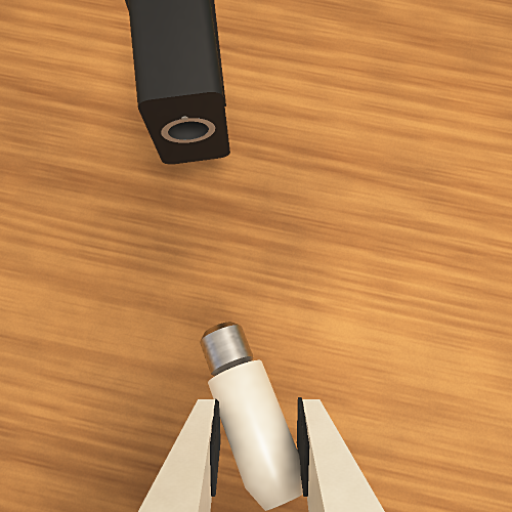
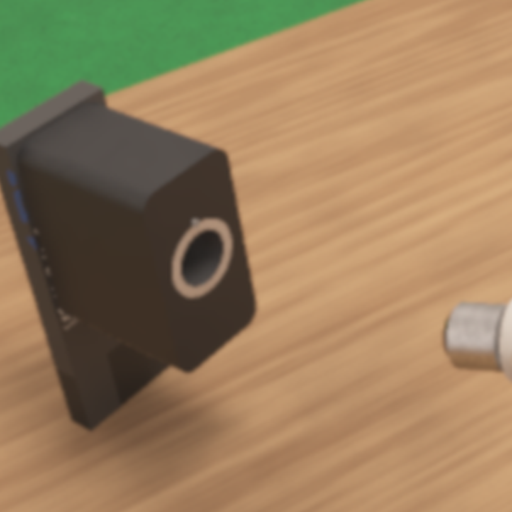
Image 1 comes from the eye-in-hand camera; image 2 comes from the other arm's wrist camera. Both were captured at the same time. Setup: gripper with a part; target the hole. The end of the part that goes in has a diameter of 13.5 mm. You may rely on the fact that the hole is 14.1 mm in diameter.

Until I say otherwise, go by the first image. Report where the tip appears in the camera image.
[218, 328]

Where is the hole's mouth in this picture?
[188, 130]

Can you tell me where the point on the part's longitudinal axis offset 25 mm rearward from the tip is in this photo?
[248, 408]

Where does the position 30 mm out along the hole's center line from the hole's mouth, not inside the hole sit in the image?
[198, 213]

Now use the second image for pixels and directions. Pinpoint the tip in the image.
[452, 334]

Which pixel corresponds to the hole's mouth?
[202, 257]

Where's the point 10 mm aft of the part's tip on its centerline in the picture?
[498, 338]

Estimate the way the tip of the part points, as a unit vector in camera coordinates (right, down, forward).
[-0.91, -0.01, 0.42]

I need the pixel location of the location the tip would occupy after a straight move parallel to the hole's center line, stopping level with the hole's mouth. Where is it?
[205, 232]

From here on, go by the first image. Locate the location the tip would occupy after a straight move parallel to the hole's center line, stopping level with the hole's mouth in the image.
[193, 122]

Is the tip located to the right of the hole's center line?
yes

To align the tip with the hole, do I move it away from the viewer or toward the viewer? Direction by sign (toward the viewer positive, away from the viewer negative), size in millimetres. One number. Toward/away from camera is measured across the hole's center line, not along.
-5.9

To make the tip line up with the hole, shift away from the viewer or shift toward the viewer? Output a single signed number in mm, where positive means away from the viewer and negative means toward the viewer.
+5.9

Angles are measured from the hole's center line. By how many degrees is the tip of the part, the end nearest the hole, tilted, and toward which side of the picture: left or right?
13° to the left

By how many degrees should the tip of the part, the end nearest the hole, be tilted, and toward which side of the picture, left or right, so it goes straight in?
13° to the right

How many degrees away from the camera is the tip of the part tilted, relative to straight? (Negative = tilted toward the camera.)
10°

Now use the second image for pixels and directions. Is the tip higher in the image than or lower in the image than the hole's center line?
higher
